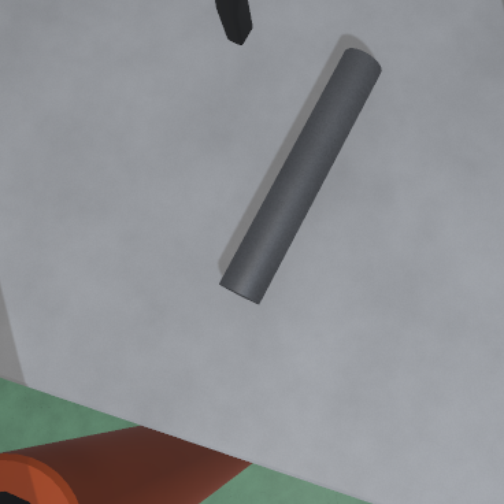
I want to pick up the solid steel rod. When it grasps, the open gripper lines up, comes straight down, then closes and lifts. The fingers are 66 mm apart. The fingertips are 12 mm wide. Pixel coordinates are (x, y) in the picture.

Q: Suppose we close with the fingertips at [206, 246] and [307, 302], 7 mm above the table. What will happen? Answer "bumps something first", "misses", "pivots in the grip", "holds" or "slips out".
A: pivots in the grip
